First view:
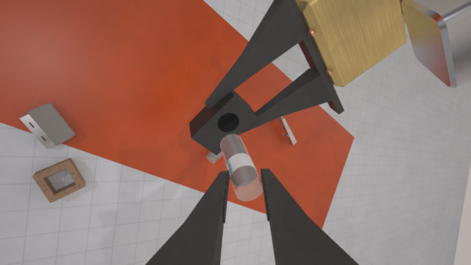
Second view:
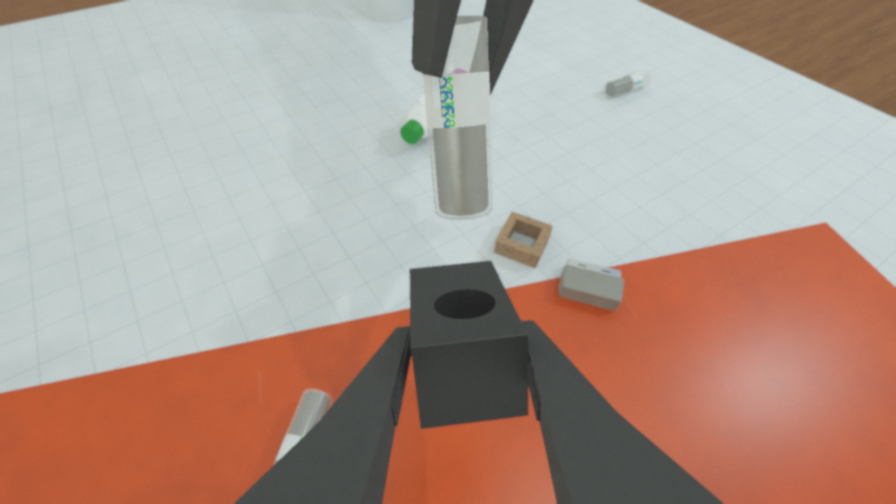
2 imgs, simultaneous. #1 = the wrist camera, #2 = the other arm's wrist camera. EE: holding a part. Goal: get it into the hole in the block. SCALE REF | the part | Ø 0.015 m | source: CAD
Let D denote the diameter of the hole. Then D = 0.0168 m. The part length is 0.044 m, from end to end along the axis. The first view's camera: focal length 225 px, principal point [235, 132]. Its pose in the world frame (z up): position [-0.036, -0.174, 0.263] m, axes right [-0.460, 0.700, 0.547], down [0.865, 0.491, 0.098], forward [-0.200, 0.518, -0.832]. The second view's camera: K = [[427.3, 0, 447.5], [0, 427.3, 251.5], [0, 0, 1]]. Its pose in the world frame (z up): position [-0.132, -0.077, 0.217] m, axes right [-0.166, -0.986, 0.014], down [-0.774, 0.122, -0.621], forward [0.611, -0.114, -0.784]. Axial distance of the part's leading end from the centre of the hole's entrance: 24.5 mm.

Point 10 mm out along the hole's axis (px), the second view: [462, 269]
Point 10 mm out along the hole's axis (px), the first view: [231, 129]
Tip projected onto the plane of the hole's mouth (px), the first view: [223, 124]
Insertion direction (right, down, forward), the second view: [0.07, 0.93, 0.37]
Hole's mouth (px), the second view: [464, 303]
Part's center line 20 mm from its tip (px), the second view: [459, 131]
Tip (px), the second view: [464, 212]
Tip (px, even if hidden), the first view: [230, 142]
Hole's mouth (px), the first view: [228, 122]
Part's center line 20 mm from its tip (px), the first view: [238, 161]
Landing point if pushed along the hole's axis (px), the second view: [469, 296]
